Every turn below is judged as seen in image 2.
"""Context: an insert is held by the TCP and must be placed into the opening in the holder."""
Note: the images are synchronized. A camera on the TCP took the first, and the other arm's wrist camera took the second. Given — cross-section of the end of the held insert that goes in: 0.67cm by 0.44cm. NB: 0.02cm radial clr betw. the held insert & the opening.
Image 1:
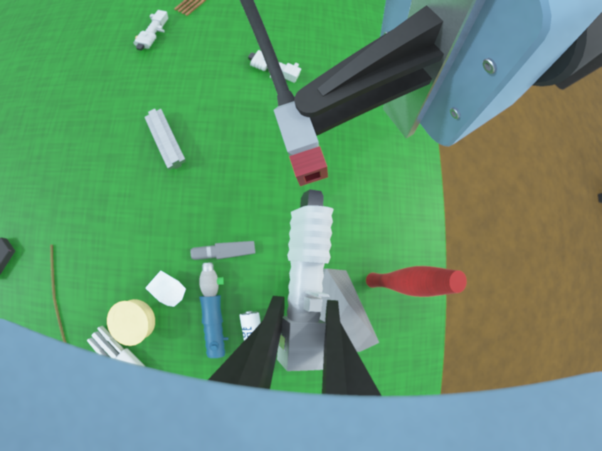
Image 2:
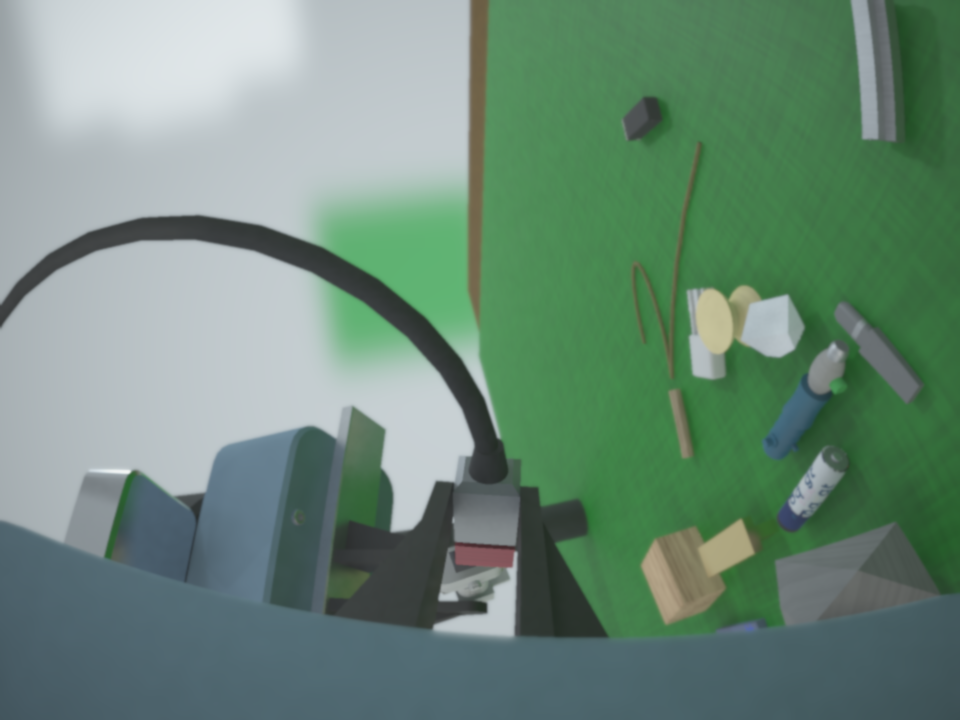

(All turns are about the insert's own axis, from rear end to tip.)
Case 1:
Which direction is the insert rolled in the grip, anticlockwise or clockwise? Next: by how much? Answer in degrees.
22 deg anticlockwise
